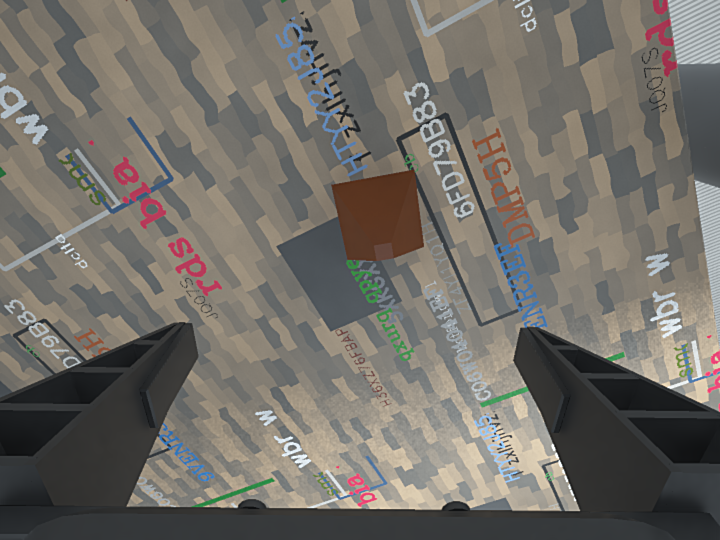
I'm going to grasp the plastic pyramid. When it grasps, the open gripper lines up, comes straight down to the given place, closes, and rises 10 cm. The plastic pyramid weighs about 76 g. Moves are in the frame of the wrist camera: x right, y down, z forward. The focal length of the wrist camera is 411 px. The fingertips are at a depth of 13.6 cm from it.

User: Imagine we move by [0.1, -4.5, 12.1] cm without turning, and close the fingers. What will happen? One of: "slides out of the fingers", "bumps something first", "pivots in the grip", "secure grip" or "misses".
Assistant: secure grip
